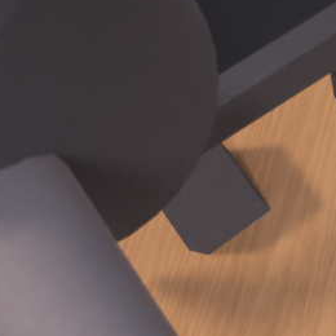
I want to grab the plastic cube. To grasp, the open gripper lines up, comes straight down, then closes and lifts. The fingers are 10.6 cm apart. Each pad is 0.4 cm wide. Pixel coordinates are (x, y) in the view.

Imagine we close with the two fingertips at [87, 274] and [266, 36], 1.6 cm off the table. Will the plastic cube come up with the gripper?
No.
